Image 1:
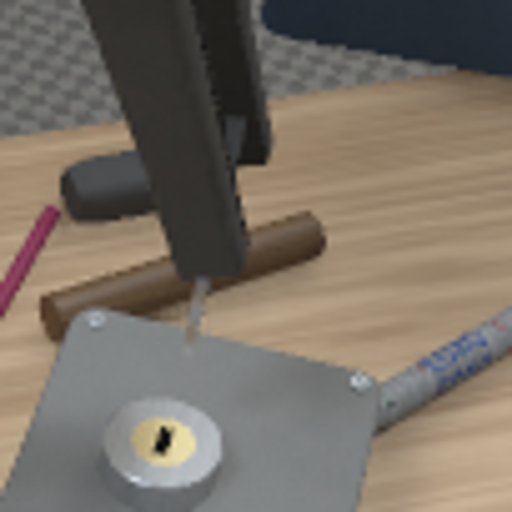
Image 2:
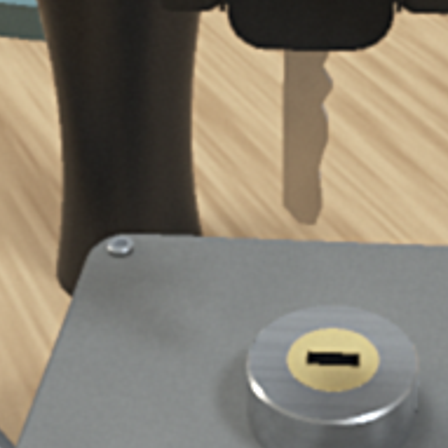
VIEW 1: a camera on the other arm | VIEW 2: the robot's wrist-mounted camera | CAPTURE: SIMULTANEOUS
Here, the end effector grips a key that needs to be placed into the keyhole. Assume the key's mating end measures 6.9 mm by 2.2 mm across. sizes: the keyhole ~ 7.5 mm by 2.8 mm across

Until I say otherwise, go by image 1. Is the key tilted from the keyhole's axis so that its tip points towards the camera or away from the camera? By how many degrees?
0 deg
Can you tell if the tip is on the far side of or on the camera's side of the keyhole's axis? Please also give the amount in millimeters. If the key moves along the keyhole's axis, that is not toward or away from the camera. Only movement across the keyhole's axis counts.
3.9 mm to the far side
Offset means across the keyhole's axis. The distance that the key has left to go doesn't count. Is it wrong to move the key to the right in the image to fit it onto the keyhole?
Yes
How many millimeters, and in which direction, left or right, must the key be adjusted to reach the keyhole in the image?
1.2 mm, left
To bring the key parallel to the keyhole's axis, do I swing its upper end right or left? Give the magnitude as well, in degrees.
0 deg
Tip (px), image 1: x=188, y=349
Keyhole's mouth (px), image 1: x=163, y=441
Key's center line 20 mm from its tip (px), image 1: x=204, y=269
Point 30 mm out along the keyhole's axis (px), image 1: x=185, y=332
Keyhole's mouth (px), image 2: x=333, y=359
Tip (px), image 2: x=307, y=219
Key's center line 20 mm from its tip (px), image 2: x=309, y=88
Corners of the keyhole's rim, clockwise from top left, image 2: x=307, y=351, x=359, y=353, x=359, y=367, x=305, y=365
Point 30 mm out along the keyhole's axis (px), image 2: x=337, y=174
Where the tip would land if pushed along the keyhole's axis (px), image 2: x=305, y=353
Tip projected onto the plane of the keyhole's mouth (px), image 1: x=172, y=428
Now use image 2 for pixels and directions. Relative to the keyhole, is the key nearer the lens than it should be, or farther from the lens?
Farther
